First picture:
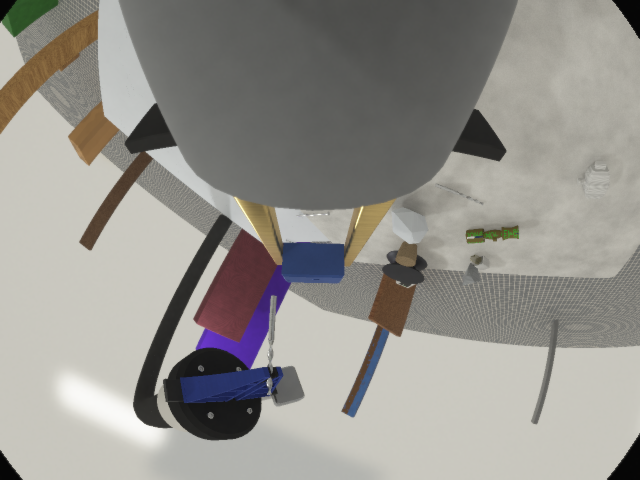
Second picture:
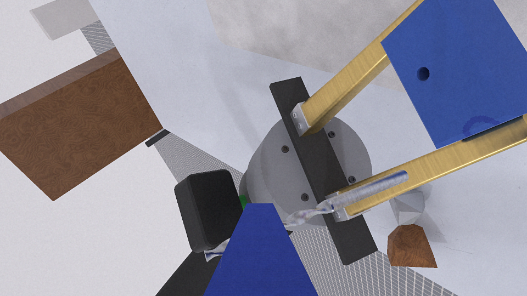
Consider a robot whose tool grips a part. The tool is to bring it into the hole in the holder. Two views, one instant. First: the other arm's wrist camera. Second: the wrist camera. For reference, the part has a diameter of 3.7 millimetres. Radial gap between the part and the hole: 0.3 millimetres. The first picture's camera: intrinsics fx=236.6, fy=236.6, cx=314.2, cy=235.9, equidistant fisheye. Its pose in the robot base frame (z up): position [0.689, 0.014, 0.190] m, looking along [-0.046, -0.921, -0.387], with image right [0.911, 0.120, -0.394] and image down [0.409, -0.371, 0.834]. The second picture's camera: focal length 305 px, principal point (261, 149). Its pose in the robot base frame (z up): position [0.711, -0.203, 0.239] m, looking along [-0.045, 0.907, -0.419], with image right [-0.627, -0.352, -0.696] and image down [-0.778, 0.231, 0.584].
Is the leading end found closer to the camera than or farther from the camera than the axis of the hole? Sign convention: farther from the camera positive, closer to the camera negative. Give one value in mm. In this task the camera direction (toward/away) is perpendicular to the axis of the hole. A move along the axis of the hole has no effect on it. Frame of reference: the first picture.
-9
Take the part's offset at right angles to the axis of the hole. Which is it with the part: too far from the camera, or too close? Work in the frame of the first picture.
Too close to the camera, 9 mm.
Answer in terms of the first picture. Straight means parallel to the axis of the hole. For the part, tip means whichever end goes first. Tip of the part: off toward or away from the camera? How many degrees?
Away, 4°
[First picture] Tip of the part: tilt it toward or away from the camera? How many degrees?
Toward, 4°
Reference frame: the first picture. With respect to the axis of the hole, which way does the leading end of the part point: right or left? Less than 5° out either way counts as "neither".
neither
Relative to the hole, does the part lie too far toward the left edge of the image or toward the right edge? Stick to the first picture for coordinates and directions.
It lies too far toward the left edge.
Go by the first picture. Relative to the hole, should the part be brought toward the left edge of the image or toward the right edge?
It should be brought toward the right edge.
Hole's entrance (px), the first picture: (316, 279)
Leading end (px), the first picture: (273, 295)
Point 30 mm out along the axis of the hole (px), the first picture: (315, 324)
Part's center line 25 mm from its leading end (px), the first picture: (271, 335)
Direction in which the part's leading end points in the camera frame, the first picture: [0.02, -0.91, 0.42]
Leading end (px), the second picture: (404, 175)
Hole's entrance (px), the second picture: (422, 74)
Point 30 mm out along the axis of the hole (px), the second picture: (347, 89)
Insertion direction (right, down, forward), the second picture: [0.87, -0.24, 0.42]
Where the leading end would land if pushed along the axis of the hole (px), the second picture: (432, 163)
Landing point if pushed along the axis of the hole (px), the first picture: (275, 275)
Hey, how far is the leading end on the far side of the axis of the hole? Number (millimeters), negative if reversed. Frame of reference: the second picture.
+7
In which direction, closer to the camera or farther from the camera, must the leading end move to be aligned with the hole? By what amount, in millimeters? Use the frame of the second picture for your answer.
7 mm closer
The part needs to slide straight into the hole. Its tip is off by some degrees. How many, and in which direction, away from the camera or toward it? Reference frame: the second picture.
4 degrees, toward the camera.
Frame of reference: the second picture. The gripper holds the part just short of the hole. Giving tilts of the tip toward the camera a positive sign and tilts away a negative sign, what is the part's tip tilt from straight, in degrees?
+4°
